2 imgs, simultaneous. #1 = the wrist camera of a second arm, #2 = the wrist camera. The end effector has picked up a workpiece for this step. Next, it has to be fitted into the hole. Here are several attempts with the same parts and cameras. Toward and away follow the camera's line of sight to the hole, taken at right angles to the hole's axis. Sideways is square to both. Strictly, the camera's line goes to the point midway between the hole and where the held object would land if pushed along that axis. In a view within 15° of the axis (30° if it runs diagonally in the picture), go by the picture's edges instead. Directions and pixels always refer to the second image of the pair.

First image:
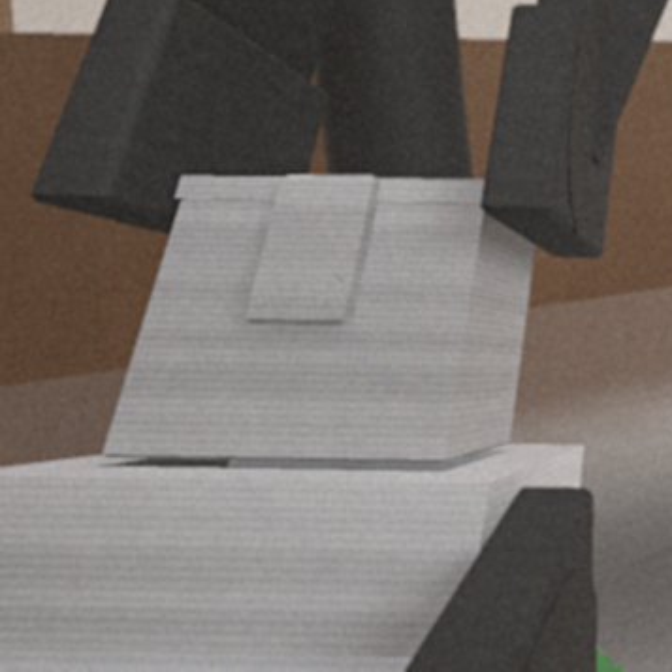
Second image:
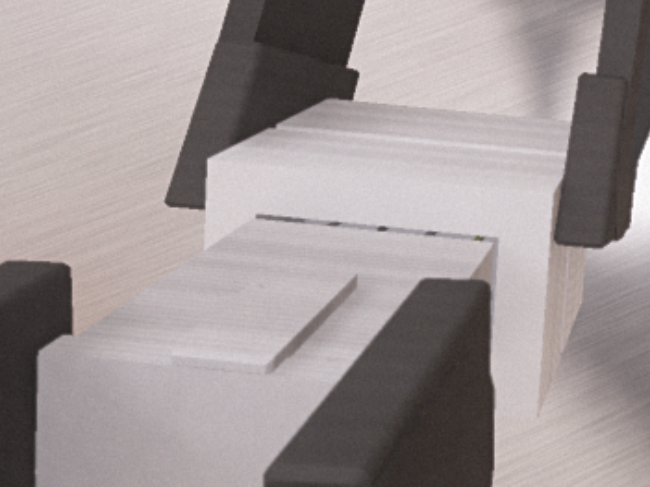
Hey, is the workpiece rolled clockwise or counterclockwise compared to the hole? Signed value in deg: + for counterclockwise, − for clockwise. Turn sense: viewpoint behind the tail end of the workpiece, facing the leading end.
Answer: 0
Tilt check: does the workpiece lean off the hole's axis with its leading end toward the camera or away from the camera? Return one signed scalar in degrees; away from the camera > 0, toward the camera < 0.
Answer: 0
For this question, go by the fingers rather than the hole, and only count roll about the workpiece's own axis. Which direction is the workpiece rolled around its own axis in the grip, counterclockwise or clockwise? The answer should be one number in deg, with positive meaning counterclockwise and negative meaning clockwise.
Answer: -3
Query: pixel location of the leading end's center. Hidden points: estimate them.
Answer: [370, 292]
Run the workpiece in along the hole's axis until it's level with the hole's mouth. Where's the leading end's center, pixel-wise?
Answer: [372, 289]

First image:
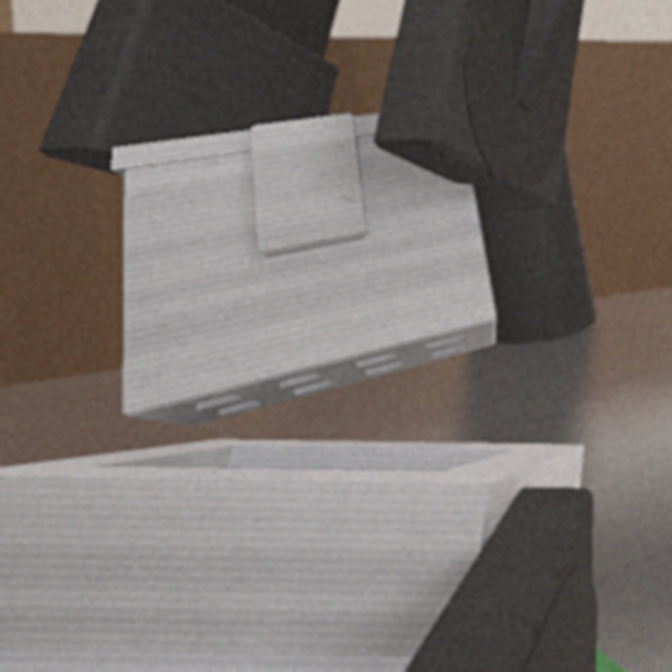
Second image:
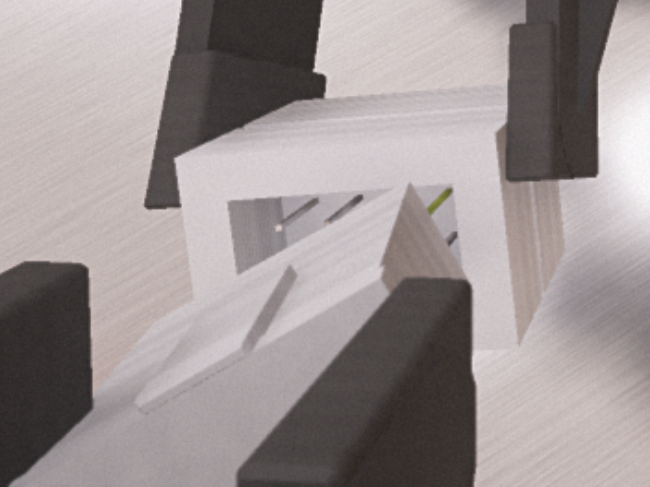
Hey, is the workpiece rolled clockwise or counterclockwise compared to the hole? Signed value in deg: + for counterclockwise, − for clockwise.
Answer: 21
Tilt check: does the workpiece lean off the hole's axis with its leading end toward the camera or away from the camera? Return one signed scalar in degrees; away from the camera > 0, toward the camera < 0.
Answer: 14
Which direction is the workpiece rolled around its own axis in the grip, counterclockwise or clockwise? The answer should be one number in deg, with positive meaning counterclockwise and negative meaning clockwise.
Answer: 28
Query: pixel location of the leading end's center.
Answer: [323, 300]
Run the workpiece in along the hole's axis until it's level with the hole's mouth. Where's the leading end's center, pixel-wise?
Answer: [357, 266]
